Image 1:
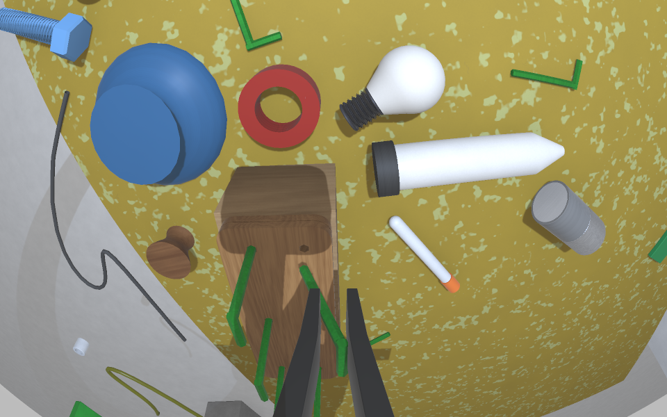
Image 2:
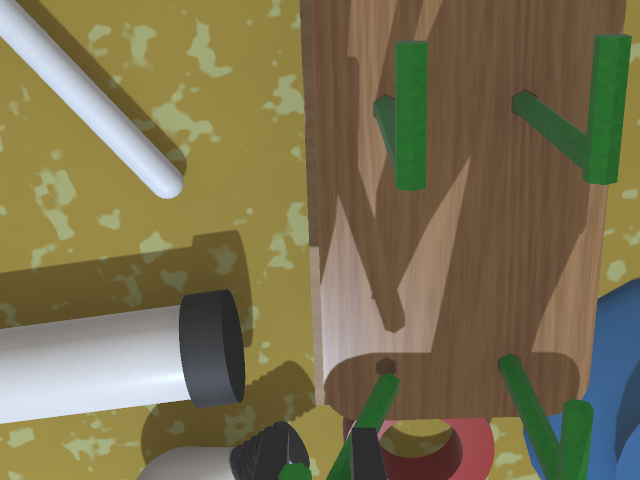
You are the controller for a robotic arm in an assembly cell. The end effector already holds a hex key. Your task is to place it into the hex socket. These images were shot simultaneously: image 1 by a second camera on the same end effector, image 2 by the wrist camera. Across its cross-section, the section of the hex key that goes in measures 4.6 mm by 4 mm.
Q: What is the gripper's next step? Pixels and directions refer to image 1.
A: Tilt the hex key's back end 20 deg left and 7 deg away from the camera, pivoting on its tip. Move the hex key 1 mm left and 3 mm toward the camera. Then slide it straight in.
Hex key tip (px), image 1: [303, 268]
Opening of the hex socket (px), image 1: [304, 248]
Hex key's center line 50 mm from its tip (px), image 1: [343, 349]
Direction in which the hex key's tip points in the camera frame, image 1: [-0.35, -0.45, 0.82]
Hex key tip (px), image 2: [390, 381]
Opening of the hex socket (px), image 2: [386, 368]
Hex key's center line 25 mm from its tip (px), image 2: [349, 461]
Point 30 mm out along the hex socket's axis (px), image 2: [399, 453]
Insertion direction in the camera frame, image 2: [0.00, -0.35, 0.94]
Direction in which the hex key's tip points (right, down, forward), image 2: [0.35, -0.40, 0.85]
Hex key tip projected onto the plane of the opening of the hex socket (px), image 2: [385, 355]
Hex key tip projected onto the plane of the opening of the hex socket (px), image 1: [304, 253]
